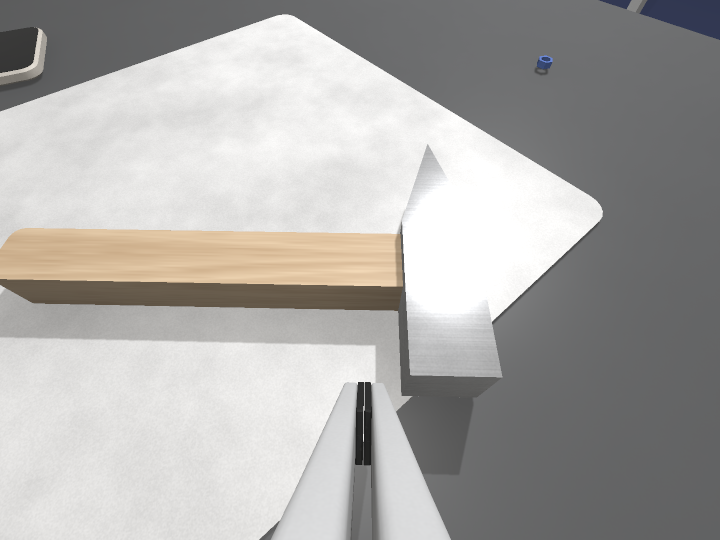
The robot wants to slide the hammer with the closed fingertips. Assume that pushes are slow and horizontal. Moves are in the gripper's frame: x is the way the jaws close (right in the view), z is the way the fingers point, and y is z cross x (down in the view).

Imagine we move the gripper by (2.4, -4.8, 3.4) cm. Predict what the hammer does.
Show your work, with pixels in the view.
The push goes from (364, 404) to (422, 264).
In the view, it goes mostly up.
The center of mass is at (413, 276).
The push's line passes through the center of mass.
Pushing up, through the center of mass, slides it with almost no turn.
Answer: It slides along with almost no turn.

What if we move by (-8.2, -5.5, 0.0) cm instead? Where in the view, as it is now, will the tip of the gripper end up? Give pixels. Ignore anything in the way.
(130, 243)

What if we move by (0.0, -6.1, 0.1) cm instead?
(367, 229)
